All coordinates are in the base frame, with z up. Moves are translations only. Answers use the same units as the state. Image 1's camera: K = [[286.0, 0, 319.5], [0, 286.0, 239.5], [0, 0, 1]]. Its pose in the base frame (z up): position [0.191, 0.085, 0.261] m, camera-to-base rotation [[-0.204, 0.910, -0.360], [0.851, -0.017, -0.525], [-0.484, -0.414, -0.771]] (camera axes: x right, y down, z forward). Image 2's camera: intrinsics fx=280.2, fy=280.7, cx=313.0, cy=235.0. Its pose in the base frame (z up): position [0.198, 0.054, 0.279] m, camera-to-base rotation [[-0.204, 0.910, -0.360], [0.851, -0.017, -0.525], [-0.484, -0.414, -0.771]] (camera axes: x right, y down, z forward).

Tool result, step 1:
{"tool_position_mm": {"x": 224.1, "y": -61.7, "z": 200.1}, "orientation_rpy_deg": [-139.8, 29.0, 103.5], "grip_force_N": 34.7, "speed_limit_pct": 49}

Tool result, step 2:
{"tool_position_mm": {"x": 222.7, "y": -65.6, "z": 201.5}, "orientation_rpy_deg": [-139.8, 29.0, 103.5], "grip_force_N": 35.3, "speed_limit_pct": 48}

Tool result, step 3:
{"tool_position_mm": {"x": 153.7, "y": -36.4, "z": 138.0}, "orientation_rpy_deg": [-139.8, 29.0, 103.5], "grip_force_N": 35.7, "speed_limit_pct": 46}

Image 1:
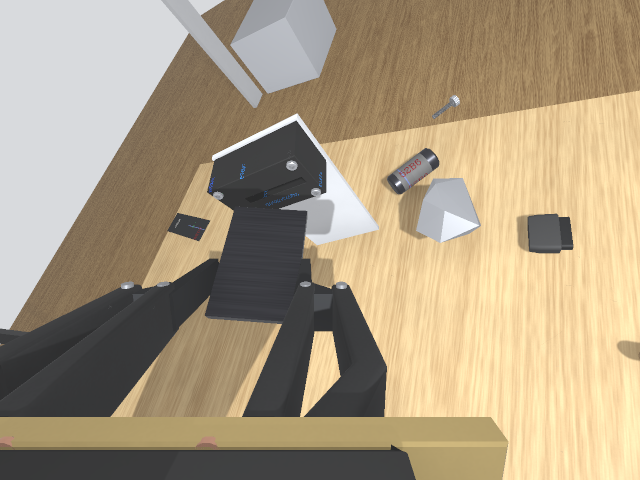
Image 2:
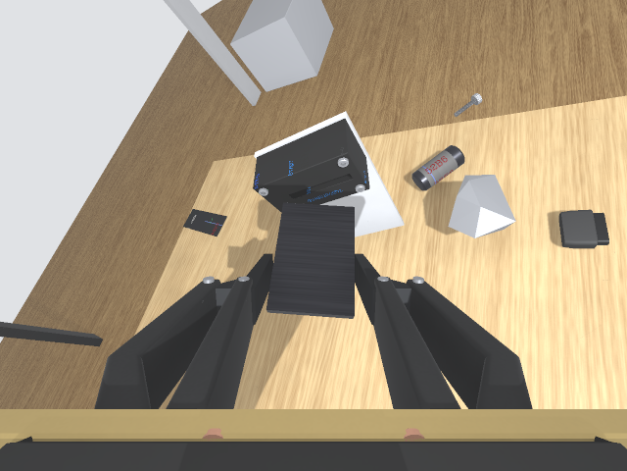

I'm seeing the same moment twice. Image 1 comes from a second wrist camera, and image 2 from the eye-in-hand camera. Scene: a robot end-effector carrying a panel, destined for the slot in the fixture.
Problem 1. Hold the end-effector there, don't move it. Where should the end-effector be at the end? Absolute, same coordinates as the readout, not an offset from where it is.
{"x": 153.7, "y": -36.4, "z": 138.0}
